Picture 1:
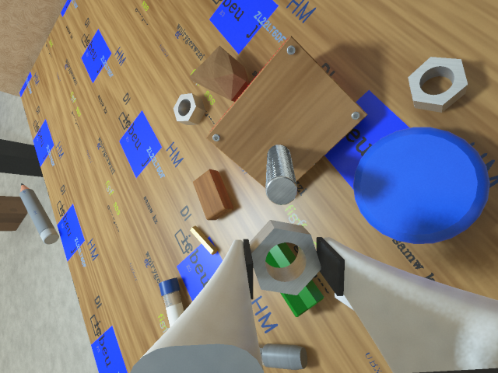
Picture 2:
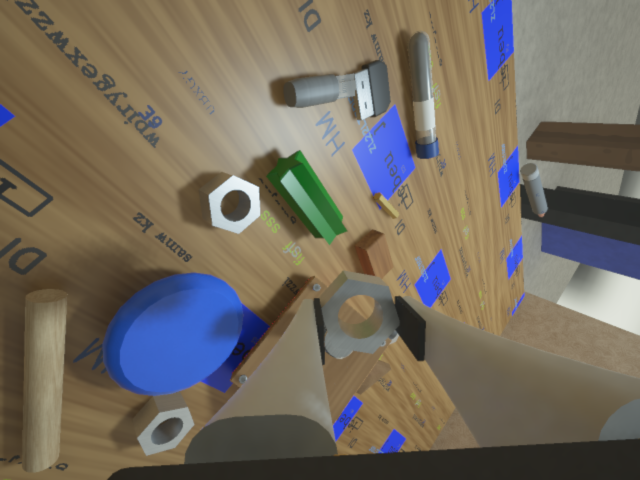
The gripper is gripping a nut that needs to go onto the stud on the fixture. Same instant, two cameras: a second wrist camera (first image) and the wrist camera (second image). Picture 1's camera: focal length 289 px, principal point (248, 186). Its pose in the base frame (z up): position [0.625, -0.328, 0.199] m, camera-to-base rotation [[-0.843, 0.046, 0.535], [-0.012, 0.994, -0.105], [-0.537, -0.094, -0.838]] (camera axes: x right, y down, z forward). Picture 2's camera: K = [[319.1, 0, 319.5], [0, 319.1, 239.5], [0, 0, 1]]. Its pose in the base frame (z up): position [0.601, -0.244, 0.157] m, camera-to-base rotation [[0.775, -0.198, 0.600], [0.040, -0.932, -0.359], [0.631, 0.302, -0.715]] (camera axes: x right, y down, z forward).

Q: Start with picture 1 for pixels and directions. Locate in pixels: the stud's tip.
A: (281, 191)

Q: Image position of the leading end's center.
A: (280, 250)

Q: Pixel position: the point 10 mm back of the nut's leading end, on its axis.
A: (284, 258)

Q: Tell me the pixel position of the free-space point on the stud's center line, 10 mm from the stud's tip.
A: (282, 200)

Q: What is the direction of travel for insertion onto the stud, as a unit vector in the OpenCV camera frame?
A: [0.07, -0.41, 0.91]

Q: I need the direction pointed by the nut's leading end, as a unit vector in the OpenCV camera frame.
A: [-0.06, -0.13, 0.99]

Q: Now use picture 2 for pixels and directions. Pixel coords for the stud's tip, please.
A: (340, 341)

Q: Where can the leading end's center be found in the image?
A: (354, 304)

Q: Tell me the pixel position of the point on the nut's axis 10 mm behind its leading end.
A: (358, 313)

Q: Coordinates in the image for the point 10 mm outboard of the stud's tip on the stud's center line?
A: (345, 344)

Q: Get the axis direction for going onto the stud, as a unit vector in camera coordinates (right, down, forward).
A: [-0.18, 0.16, 0.97]

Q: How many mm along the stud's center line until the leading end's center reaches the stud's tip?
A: 23.7 mm

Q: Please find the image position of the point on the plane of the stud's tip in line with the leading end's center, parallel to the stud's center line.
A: (340, 302)

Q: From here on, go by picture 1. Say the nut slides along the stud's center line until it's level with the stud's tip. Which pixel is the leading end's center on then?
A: (278, 222)

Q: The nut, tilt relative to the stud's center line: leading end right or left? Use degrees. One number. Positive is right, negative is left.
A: -9

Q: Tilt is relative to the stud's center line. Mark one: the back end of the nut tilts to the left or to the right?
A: right

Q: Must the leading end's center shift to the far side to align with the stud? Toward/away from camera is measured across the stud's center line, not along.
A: no

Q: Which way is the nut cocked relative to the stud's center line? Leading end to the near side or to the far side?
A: far side

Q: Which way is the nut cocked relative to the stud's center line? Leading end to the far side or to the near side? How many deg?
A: far side, 16°

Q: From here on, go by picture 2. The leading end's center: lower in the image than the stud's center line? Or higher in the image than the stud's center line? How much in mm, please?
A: higher, 17.7 mm

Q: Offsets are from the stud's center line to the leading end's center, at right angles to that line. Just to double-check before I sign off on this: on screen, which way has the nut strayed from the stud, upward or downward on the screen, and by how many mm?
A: Upward, 17.7 mm
